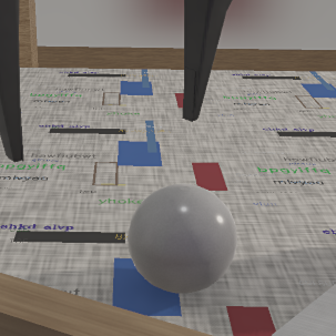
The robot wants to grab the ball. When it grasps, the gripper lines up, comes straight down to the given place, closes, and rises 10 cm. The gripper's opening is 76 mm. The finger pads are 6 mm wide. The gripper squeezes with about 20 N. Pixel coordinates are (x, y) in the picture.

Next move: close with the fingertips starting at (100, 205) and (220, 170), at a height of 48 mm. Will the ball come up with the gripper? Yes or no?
No
